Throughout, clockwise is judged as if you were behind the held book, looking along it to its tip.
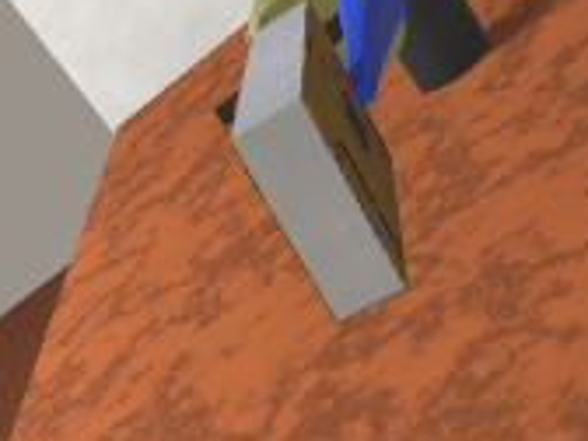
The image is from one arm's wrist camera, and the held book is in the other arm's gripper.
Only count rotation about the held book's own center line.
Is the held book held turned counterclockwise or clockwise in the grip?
counterclockwise
